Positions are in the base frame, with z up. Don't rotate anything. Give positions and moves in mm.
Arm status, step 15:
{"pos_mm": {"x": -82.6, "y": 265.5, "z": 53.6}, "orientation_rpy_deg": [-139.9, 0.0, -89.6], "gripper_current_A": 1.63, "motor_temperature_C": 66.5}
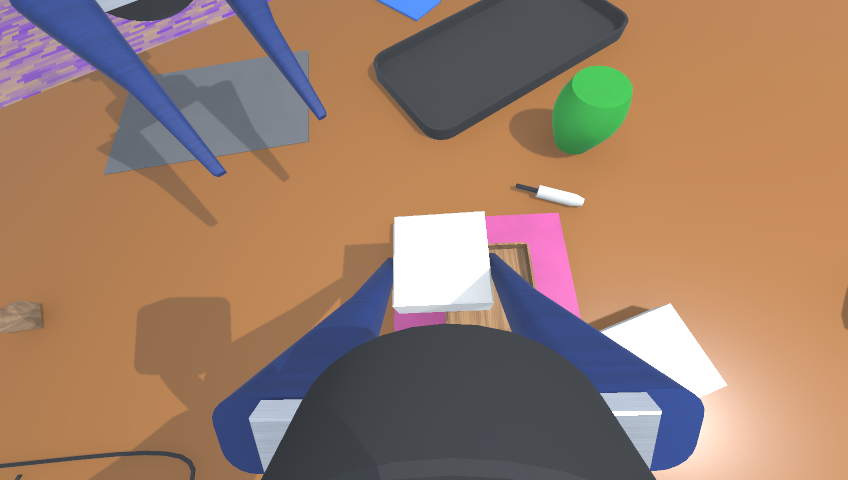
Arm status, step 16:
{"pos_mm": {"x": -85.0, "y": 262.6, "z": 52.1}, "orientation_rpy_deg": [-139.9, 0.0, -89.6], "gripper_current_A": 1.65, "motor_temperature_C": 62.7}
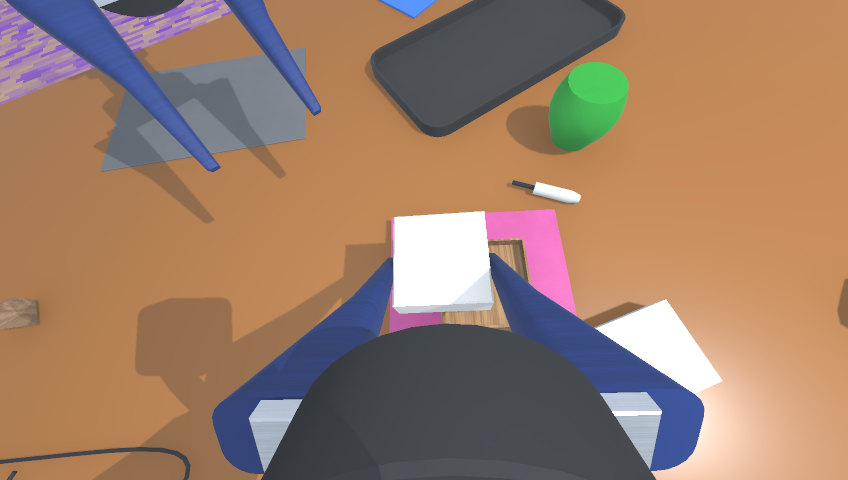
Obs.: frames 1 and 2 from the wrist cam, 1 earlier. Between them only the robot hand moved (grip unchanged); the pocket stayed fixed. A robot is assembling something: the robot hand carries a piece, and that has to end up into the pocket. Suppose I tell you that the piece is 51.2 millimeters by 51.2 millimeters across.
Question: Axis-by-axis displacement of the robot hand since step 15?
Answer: {"x": -2.4, "y": -2.9, "z": -1.5}

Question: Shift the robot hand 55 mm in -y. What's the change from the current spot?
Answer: {"x": 0.0, "y": -55.0, "z": 0.0}
